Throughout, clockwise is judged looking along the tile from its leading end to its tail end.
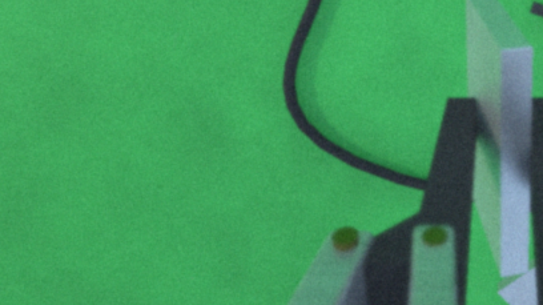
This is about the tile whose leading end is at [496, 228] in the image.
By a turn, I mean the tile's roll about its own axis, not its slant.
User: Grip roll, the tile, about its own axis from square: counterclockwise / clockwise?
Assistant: clockwise
